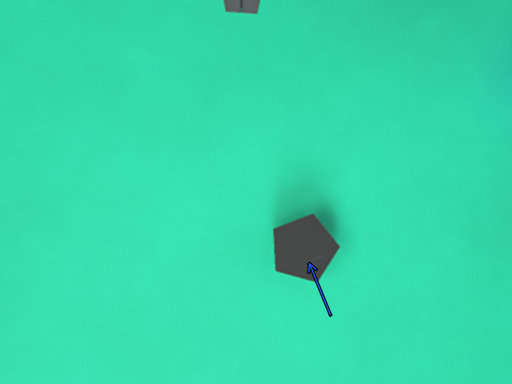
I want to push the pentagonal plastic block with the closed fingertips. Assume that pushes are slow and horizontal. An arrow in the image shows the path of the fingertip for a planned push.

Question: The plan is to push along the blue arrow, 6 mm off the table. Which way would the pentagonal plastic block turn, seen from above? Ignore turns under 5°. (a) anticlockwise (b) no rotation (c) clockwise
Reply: b
